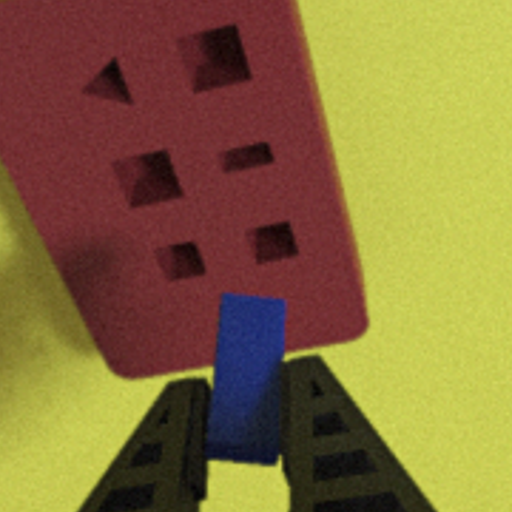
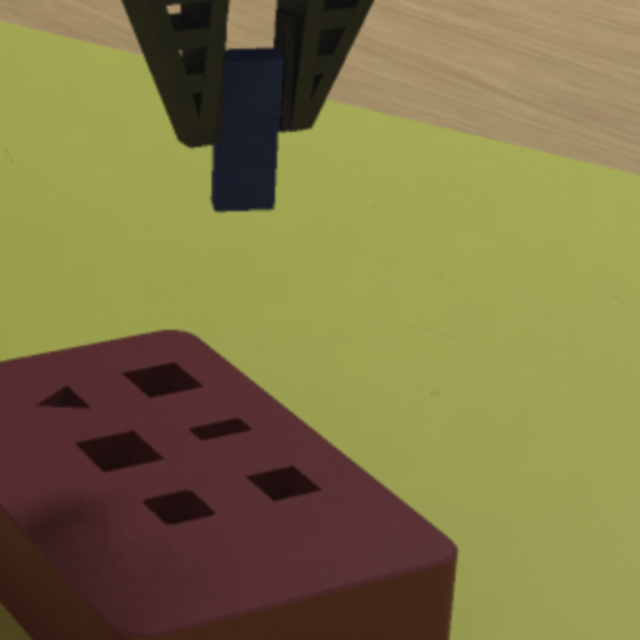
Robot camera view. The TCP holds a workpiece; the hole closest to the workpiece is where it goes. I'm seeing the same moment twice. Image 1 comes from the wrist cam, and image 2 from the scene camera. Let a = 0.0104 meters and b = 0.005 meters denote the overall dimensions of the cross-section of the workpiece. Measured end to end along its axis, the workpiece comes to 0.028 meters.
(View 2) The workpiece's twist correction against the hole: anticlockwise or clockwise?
The twist correction is anticlockwise.
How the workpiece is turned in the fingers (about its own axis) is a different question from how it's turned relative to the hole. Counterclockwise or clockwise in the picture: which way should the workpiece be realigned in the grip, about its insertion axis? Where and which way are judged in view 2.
counterclockwise
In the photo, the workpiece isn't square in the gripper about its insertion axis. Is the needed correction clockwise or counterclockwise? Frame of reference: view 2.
Counterclockwise
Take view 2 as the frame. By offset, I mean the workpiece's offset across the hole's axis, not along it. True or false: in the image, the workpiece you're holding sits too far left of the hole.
False
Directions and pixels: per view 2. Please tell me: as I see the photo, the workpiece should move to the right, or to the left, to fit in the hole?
To the left
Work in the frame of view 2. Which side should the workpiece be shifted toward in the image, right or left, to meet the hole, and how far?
Left, 2 mm
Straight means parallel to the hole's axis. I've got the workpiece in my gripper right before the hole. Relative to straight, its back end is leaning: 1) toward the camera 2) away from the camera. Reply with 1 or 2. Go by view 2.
1
